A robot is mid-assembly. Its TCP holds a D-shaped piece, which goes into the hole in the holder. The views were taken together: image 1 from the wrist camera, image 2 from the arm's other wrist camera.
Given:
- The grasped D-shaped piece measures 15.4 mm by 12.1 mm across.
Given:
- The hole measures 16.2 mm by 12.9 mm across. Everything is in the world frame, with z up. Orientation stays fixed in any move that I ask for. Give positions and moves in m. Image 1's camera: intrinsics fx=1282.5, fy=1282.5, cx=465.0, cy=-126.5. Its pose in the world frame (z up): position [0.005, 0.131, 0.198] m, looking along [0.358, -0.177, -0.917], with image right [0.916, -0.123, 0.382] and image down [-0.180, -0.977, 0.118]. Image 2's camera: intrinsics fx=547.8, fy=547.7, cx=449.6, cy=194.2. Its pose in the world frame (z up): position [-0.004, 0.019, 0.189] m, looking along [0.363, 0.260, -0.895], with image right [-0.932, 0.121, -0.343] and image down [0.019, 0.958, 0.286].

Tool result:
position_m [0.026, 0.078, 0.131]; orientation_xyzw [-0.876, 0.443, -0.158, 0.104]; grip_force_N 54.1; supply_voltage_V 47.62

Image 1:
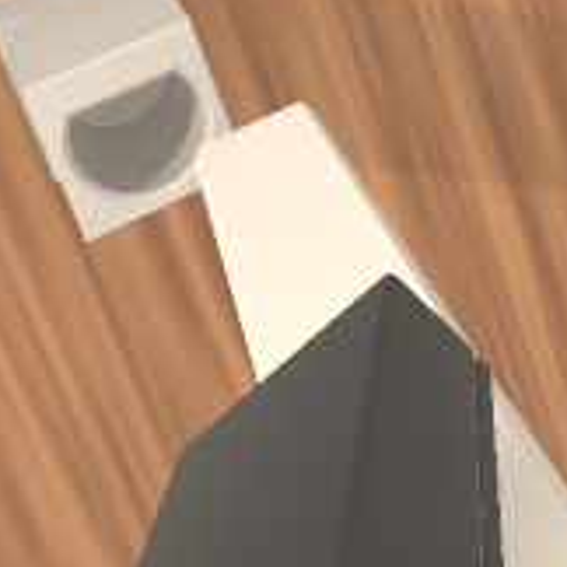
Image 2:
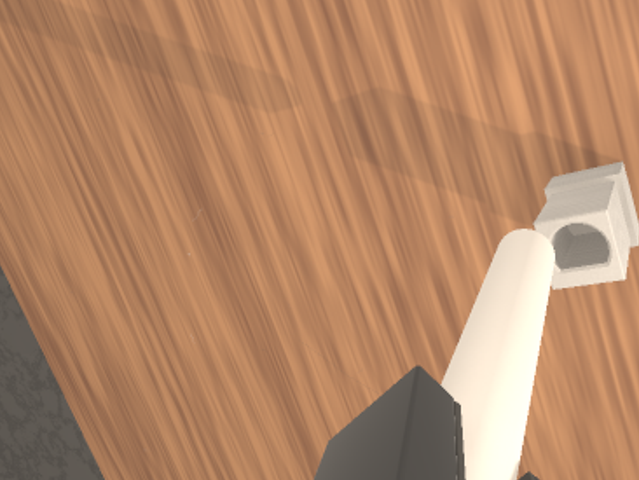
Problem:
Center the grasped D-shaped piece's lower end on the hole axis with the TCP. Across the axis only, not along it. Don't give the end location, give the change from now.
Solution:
[-0.012, 0.003, 0.000]

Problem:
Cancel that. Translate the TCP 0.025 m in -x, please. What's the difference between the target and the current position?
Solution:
[-0.025, 0.000, 0.000]
